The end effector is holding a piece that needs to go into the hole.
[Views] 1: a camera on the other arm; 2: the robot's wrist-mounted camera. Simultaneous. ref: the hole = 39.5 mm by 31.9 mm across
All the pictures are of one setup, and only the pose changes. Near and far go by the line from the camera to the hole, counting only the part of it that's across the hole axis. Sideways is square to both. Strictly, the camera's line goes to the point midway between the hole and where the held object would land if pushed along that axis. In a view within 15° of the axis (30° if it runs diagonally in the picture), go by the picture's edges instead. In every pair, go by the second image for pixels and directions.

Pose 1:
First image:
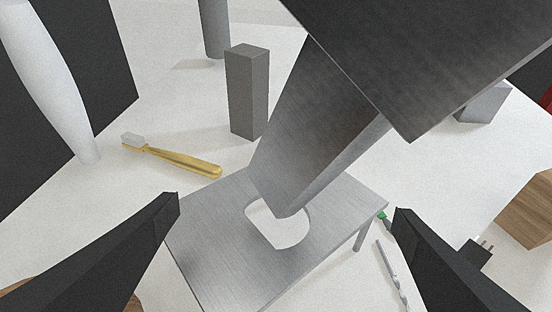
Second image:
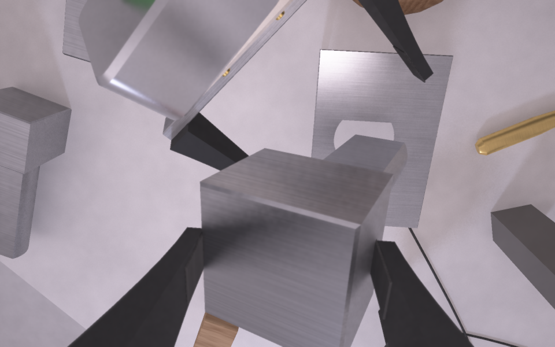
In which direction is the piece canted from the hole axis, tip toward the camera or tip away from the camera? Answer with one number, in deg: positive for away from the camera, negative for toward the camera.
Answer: +14

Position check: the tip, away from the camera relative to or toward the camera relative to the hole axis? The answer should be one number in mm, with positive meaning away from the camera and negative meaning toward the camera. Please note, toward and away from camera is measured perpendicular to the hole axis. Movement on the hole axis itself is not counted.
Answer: +5.6

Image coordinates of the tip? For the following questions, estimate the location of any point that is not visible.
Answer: (377, 153)

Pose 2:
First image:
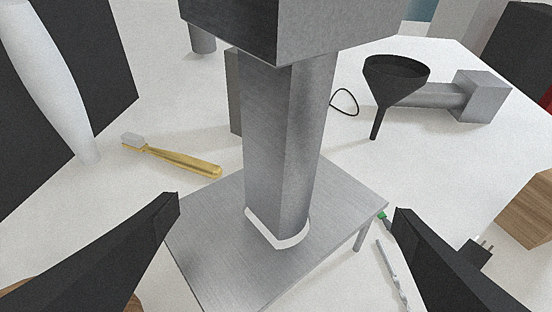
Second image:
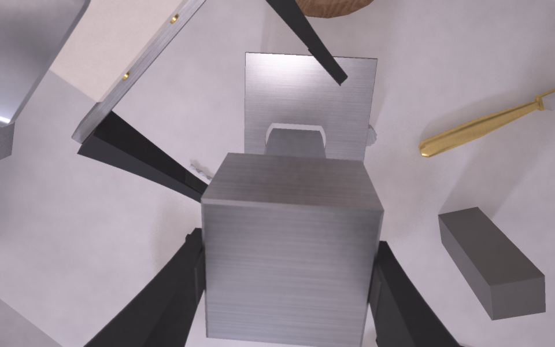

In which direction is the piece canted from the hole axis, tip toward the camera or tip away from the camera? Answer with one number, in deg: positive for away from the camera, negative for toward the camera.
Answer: 0

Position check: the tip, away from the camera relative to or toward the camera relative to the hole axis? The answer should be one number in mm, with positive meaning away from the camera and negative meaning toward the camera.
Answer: 0.0

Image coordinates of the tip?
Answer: (295, 144)

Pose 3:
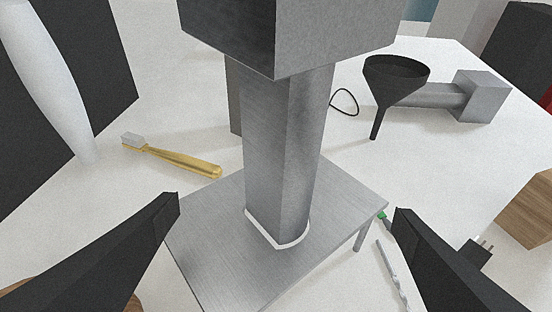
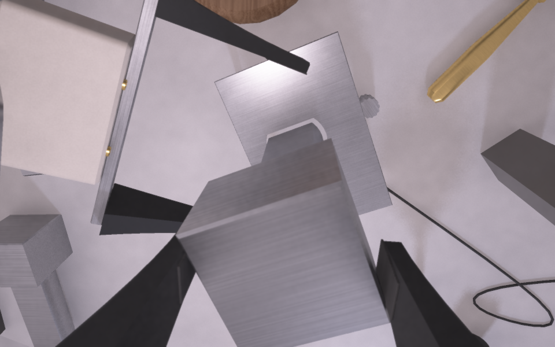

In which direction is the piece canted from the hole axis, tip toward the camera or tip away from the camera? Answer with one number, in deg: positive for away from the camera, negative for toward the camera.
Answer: 0

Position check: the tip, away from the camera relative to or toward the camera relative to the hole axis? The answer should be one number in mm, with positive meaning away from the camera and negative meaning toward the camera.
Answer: +0.3

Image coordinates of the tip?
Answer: (295, 144)

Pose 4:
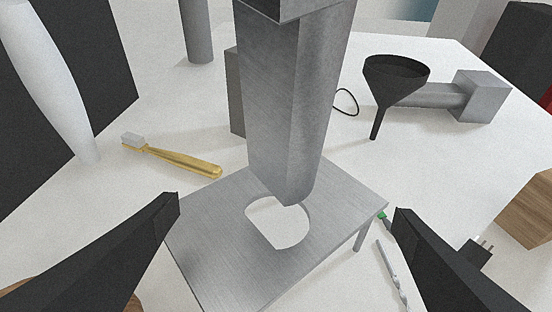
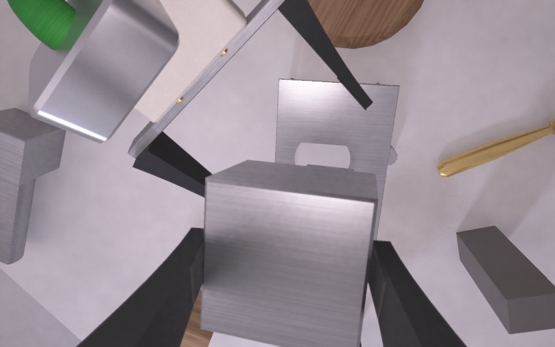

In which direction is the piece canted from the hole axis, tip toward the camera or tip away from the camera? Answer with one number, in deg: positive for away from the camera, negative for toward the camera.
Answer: +9

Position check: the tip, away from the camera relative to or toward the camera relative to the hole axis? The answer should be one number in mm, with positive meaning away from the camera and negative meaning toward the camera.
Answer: +7.1

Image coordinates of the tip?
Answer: (328, 181)

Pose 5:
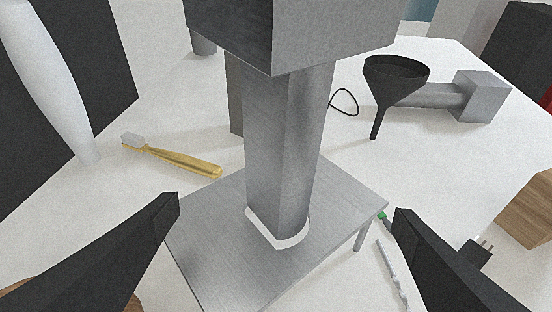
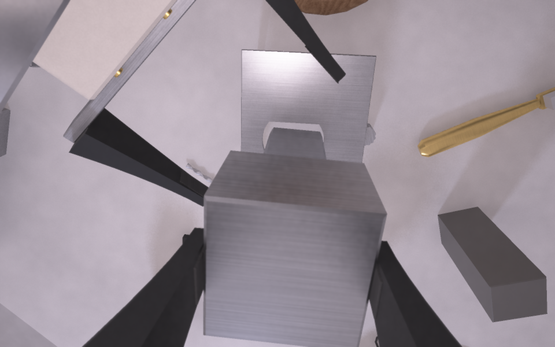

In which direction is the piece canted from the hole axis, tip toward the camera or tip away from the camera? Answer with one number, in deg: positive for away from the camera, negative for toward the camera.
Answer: 0

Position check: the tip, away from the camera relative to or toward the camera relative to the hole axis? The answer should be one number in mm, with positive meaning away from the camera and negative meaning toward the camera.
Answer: +1.6

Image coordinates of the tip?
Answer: (295, 144)

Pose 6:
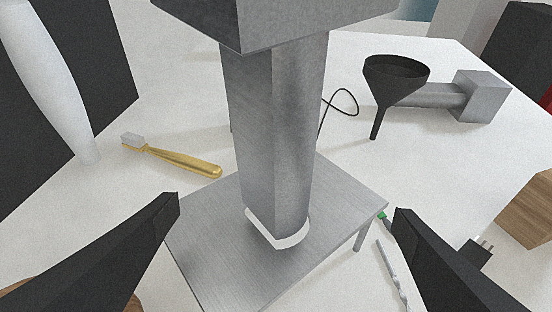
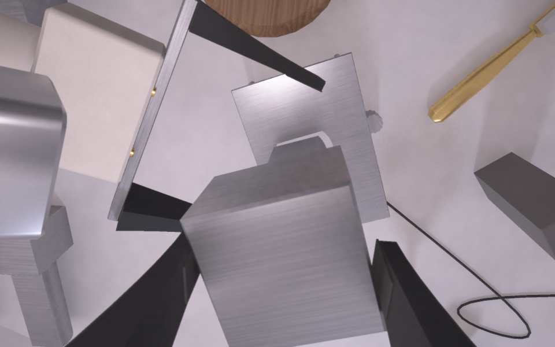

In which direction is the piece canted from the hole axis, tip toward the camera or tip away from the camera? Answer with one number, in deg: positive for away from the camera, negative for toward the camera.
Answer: +4

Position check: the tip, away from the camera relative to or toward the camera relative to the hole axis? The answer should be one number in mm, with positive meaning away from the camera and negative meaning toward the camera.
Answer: -2.4

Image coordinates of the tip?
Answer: (299, 155)
